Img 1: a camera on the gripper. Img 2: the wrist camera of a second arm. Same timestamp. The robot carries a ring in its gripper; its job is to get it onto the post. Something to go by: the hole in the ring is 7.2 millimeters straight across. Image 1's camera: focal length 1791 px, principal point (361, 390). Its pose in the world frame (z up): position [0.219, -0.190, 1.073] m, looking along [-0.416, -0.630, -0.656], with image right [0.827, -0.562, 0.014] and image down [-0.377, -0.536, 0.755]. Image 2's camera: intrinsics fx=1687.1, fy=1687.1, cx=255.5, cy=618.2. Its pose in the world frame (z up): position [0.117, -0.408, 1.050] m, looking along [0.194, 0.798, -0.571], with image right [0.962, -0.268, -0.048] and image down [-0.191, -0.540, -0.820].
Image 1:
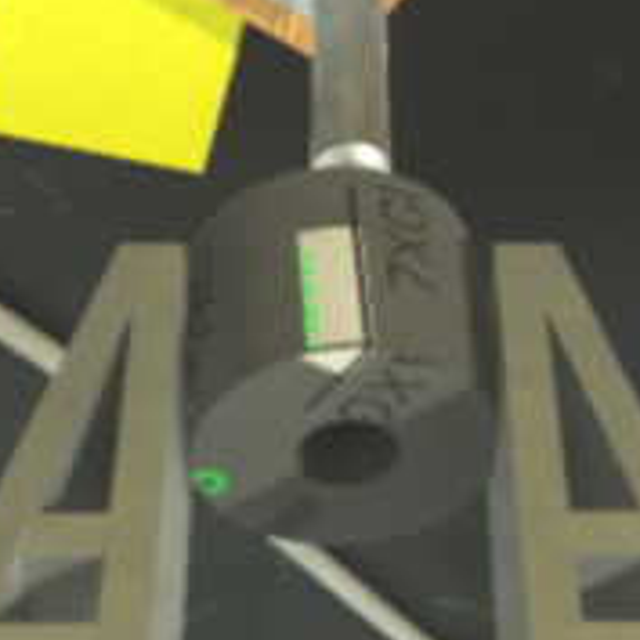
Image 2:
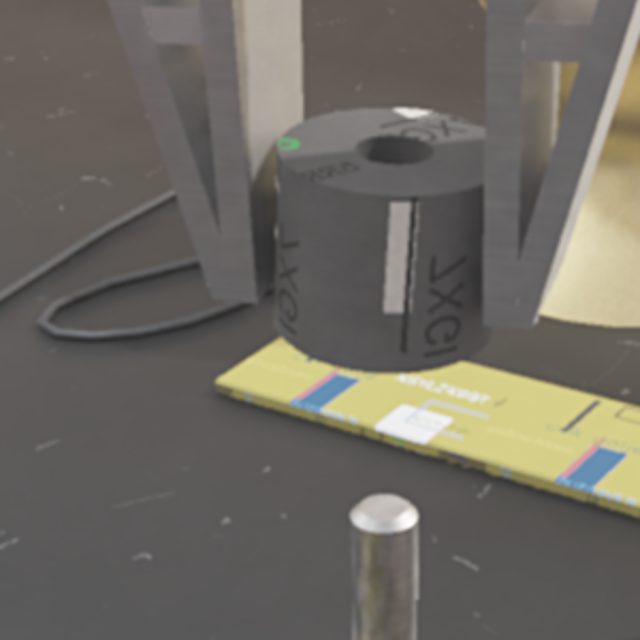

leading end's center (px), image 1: (329, 270)
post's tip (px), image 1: (351, 181)
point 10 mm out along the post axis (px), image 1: (352, 267)
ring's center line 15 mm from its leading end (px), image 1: (345, 428)
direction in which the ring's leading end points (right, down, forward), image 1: [-0.08, -0.76, 0.65]
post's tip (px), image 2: (383, 507)
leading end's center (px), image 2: (383, 323)
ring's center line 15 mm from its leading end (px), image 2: (392, 173)
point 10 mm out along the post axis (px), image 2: (383, 417)
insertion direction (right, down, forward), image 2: [0.05, 0.82, 0.57]
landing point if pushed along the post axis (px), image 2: (383, 473)
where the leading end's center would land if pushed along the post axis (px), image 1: (329, 122)
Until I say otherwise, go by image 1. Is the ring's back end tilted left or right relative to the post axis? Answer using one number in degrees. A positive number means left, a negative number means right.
-4
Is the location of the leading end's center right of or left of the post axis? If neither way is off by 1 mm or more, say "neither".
left
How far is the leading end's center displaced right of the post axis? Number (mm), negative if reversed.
-1.7
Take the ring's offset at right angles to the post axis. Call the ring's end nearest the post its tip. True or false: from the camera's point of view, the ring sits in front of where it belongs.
True
